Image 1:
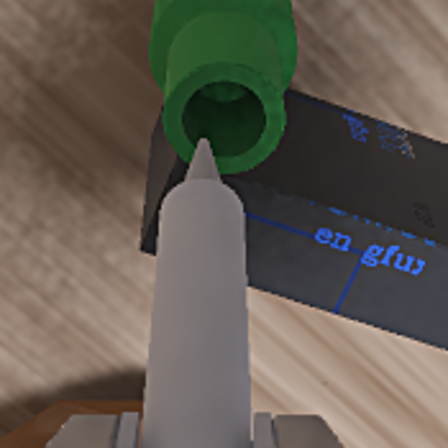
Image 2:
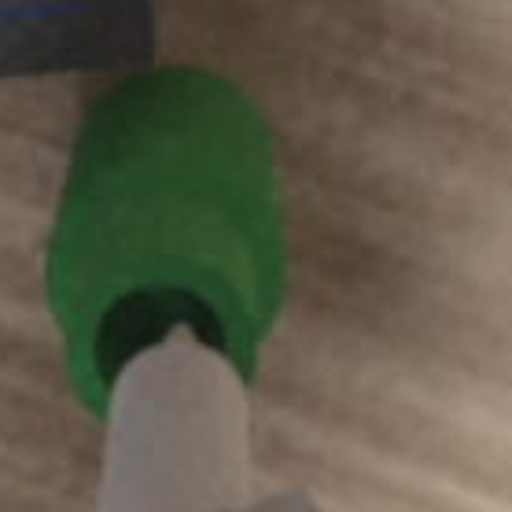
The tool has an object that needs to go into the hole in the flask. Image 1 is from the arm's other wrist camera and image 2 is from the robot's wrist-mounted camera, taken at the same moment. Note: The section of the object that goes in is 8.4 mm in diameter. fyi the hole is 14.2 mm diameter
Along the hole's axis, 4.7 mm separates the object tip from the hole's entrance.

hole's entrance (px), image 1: [224, 120]
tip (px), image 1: [203, 143]
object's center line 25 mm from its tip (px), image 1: [202, 214]
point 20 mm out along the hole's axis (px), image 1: [224, 172]
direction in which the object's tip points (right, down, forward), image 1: [0.00, -0.49, 0.87]
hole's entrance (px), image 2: [159, 349]
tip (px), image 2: [181, 331]
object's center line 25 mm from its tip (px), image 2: [178, 405]
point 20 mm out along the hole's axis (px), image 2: [156, 407]
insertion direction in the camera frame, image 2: [0.11, -0.38, 0.92]
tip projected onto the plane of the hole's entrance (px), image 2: [181, 319]
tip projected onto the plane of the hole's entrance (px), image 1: [203, 131]
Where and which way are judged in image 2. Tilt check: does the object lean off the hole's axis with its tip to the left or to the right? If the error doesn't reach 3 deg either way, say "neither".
neither
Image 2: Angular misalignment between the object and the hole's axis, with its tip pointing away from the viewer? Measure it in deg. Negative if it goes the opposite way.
0
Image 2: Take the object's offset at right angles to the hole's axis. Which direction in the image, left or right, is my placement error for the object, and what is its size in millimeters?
Right, 2 mm
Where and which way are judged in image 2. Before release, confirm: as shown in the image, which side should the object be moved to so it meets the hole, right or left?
Left
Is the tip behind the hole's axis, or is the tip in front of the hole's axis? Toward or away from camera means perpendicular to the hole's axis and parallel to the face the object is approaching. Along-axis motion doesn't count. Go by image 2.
in front
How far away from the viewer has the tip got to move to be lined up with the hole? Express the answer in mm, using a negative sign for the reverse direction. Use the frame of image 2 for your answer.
3
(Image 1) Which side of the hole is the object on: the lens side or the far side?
the far side
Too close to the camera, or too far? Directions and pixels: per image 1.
Too far.
